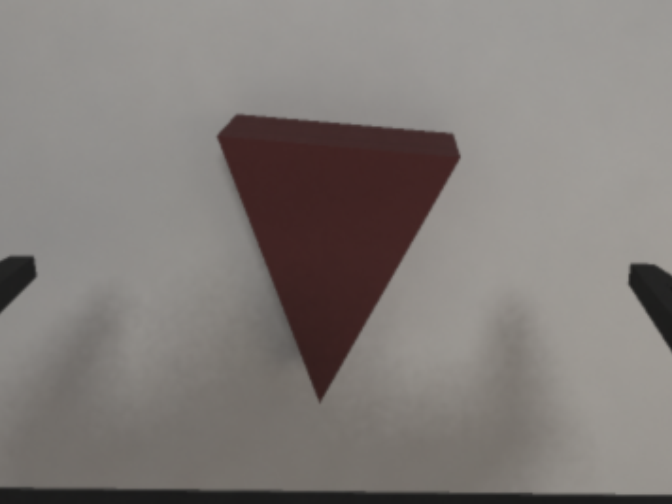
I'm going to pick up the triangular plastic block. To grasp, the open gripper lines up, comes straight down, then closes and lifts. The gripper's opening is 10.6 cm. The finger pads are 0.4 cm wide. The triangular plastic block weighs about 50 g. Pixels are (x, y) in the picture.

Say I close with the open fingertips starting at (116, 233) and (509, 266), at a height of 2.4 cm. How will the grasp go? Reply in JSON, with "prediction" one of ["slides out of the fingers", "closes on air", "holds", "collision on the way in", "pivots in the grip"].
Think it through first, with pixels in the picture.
Way in: clear.
Between the pads: nothing. They close 0.3 cm short of it.
Answer: {"prediction": "closes on air"}
